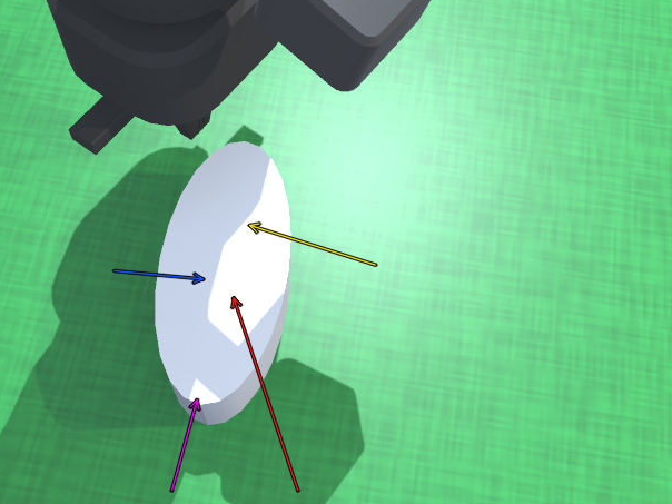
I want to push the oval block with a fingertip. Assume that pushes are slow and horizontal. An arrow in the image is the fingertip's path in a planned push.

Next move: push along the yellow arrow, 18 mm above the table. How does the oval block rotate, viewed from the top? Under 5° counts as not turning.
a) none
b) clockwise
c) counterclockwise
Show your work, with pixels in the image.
The push goes from (375, 265) to (249, 225).
In the image, it goes mostly left.
The center of mass is at (226, 279). Projected to the push's height, it's at (225, 271).
The push's line passes above the center of mass.
Pushing left, above the center of mass, turns it counterclockwise.
Answer: c
